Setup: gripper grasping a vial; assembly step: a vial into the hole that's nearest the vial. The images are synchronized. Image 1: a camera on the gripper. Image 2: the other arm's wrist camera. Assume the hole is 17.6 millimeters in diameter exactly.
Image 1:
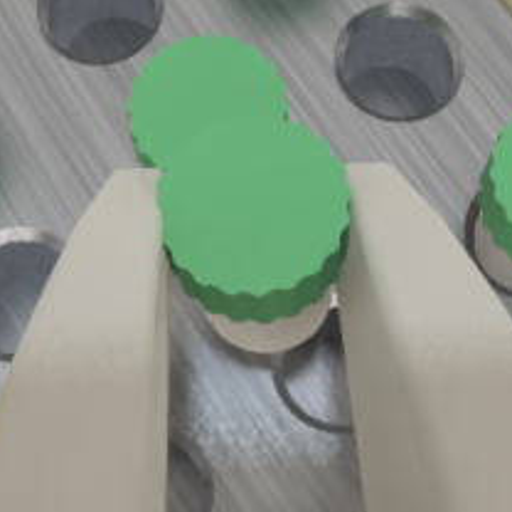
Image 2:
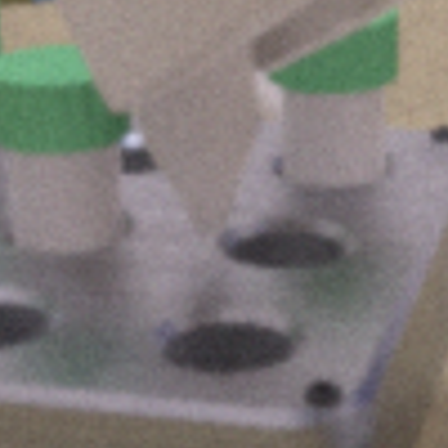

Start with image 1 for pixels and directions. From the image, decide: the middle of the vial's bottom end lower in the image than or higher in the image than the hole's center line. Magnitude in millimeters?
higher, 5 mm
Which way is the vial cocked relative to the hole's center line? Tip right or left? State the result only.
right
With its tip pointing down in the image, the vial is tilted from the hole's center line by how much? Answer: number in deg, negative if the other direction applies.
2.5
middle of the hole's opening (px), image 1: (343, 362)
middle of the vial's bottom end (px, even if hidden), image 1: (272, 322)
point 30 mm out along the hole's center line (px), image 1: (358, 310)
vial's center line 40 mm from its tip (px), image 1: (255, 222)
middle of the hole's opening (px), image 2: (286, 242)
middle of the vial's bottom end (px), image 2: (211, 229)
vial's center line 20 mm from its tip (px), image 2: (197, 99)
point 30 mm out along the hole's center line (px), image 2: (283, 46)
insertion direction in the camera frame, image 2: [0.04, 0.91, 0.41]
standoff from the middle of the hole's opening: 4 mm
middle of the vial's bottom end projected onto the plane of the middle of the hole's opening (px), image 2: (212, 251)
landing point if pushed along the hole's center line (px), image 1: (272, 328)
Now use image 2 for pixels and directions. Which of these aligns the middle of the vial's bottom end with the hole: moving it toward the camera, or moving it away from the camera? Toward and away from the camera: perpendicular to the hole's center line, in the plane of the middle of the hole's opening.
away
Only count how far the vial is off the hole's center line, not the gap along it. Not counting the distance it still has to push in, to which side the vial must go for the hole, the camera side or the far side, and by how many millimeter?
To the far side, 3 mm.
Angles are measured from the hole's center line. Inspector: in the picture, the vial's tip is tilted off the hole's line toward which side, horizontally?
Right
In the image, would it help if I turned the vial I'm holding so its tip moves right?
No
